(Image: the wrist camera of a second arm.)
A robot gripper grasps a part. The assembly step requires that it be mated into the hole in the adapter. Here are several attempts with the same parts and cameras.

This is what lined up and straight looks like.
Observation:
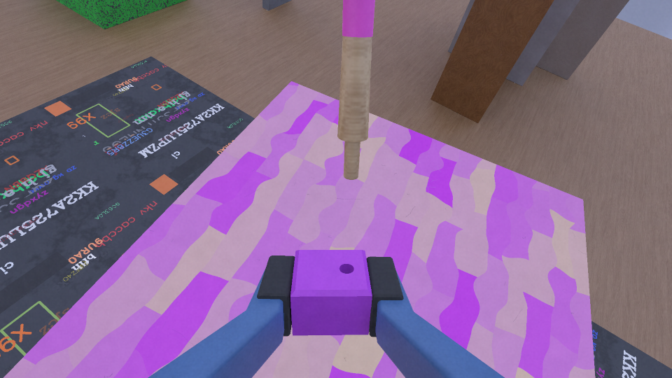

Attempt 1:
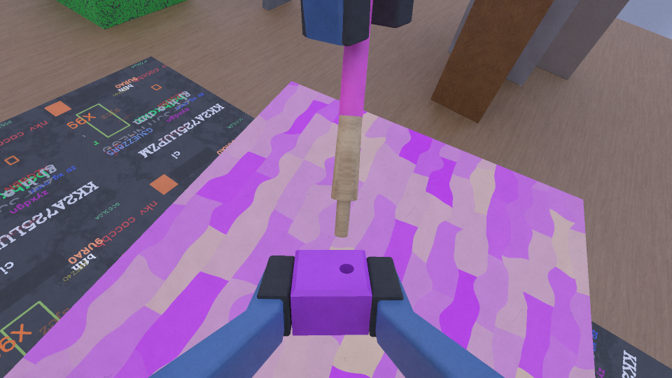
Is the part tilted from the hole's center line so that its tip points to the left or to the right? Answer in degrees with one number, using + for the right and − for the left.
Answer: -2
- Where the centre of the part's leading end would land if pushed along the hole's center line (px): [340, 266]

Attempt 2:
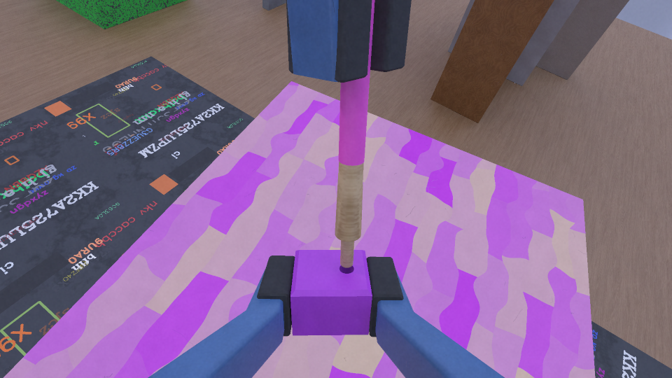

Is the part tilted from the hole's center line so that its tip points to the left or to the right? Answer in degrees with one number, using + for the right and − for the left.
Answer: 0
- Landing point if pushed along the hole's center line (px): [346, 268]
